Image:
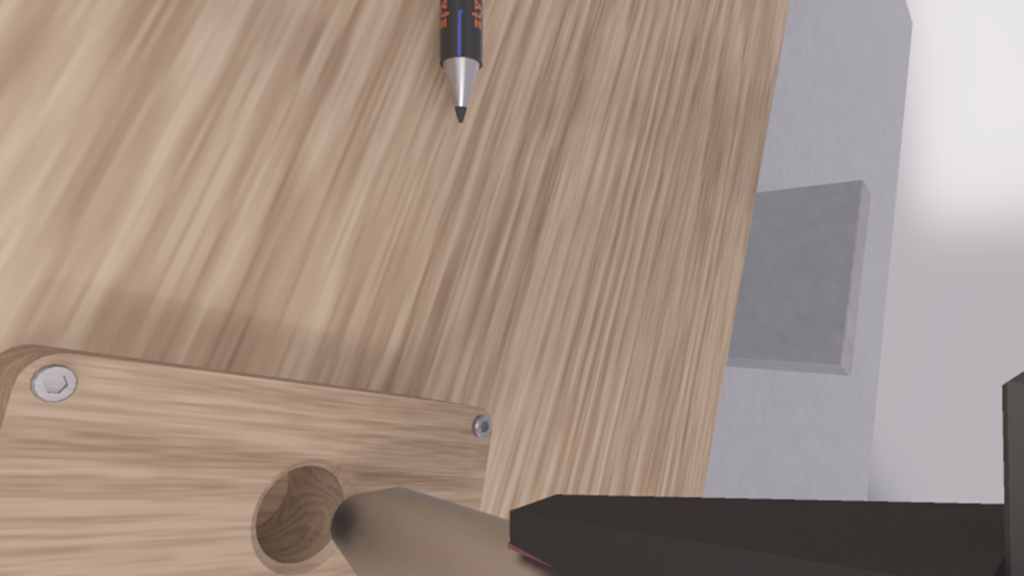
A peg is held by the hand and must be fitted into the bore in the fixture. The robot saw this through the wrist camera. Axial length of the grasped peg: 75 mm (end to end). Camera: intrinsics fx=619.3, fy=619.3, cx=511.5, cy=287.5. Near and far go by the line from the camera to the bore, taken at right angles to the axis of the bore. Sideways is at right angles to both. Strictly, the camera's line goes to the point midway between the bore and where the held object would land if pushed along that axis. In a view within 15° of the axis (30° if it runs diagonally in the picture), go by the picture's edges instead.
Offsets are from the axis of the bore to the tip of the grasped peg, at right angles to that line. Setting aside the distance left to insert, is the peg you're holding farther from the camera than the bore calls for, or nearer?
Farther
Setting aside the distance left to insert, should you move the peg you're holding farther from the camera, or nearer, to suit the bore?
Nearer
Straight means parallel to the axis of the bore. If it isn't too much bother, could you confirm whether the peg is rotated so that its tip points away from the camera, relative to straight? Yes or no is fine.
No
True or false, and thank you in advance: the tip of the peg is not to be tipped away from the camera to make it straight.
False
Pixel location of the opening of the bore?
(306, 515)
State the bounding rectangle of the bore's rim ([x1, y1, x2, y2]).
[259, 467, 348, 566]
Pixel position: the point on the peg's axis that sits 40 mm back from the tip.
(477, 569)
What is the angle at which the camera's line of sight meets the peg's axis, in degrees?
43 degrees
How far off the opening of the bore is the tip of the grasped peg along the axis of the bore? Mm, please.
2.3 mm
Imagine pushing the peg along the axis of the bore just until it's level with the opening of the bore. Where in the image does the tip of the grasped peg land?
(347, 519)
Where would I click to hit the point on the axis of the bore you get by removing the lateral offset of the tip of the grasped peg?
(311, 518)
